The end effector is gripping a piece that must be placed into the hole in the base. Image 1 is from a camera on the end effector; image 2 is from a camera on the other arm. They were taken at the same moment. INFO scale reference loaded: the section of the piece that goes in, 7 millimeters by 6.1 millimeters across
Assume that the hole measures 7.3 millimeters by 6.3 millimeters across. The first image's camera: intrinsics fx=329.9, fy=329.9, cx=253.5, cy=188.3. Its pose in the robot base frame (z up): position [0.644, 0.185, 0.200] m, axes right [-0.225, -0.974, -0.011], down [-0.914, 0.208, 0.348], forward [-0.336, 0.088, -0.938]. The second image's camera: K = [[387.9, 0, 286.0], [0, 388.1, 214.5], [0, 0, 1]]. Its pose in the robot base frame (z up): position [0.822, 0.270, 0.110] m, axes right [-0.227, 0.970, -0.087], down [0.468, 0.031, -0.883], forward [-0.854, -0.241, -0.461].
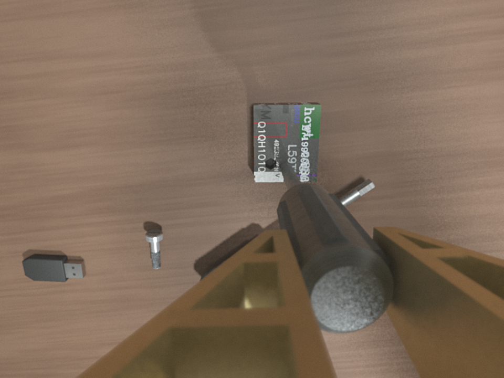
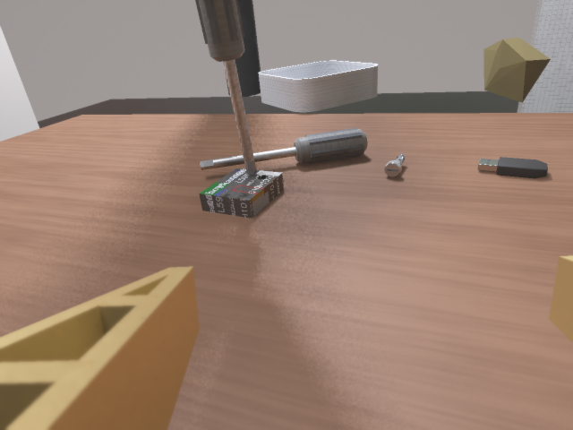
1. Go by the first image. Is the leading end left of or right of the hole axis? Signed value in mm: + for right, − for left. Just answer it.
+8
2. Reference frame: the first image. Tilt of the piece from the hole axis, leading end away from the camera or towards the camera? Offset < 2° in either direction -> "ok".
Away
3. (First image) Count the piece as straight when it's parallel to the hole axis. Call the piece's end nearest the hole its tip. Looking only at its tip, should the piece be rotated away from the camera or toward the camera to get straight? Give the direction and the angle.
Toward the camera, 5°
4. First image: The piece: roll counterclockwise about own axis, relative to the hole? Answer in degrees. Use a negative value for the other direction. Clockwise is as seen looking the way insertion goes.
+1
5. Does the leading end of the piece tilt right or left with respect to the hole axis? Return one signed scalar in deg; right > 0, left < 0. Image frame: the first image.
-2
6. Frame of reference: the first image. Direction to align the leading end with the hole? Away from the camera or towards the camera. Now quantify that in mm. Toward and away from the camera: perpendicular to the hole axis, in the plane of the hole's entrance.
Towards, 4 mm
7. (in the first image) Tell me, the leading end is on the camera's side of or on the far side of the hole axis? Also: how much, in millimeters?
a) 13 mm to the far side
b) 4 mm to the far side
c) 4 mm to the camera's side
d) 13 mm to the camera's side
b
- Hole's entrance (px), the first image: (270, 163)
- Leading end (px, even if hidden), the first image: (285, 167)
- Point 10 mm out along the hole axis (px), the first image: (271, 168)
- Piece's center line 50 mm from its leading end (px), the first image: (296, 190)
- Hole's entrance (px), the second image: (262, 177)
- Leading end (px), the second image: (252, 173)
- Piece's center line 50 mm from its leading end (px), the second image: (237, 101)
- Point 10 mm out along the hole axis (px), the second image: (260, 163)
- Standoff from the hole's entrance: 1 mm
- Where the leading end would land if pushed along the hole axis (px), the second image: (252, 175)
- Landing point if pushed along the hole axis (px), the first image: (285, 167)
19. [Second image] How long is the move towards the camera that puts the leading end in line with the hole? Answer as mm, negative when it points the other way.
+6
